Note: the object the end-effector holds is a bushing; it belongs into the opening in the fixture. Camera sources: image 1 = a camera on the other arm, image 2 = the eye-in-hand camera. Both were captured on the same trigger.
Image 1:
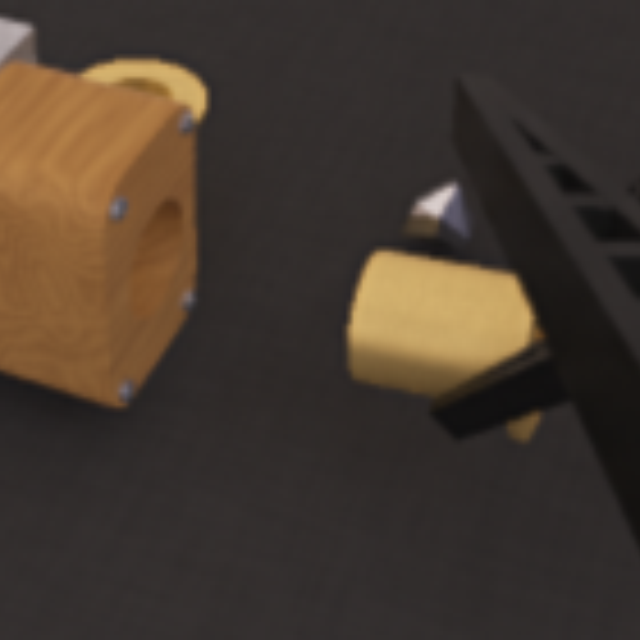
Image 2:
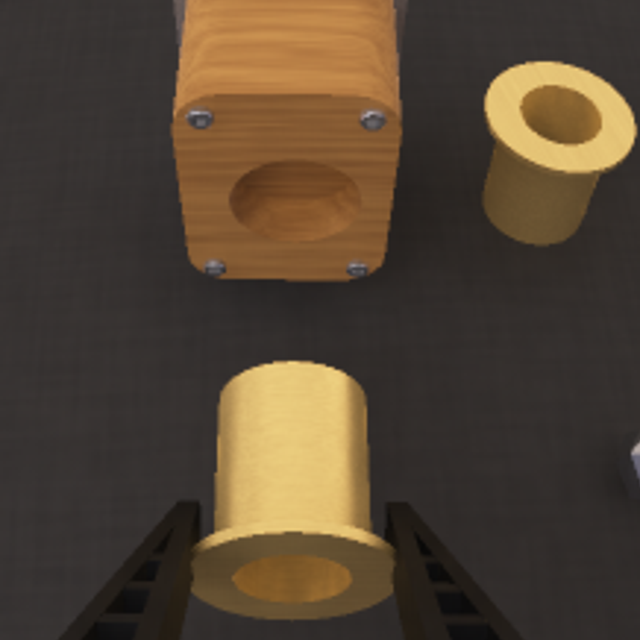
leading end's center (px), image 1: [370, 315]
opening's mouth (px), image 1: [157, 259]
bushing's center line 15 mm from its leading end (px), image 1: [445, 330]
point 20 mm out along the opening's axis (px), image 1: [247, 285]
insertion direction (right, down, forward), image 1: [-0.92, -0.24, 0.32]
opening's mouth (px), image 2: [295, 202]
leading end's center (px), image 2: [292, 404]
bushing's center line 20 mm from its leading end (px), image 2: [292, 505]
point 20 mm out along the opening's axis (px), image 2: [294, 285]
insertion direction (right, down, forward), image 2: [0.00, -0.95, 0.32]
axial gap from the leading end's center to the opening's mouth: 46.0 mm
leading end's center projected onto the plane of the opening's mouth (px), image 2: [295, 198]
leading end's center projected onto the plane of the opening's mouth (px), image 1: [157, 254]
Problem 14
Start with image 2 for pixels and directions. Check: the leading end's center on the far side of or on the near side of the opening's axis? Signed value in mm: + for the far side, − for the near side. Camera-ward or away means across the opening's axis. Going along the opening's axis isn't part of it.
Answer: -1.4
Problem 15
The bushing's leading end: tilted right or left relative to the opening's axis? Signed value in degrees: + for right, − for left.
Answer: -0.4
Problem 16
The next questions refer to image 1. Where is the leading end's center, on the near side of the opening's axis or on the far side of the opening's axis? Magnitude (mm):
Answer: near side, 0.9 mm
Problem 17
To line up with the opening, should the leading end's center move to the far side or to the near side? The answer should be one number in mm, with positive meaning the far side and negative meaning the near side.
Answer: +0.9
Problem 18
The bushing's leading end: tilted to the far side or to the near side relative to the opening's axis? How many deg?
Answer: far side, 3.5°
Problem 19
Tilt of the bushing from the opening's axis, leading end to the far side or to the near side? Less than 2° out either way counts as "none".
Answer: far side
